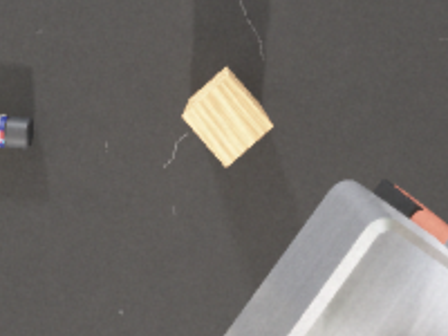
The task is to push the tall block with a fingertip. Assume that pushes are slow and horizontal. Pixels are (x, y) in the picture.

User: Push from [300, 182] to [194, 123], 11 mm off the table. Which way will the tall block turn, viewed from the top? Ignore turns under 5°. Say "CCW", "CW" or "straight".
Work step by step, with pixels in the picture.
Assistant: In the picture, it goes mostly left.
The center of mass is at [226, 110]. Projected to the push's height, it's at [225, 104].
The push's line passes below the center of mass.
Pushing left, below the center of mass, turns it clockwise.
Answer: CW
